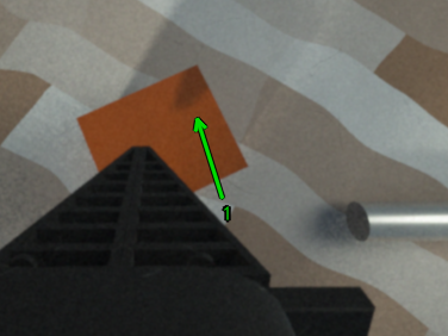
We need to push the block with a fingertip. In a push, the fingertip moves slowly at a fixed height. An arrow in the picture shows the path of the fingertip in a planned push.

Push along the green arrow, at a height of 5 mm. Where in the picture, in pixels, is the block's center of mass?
(161, 146)

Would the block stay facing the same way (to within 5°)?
No
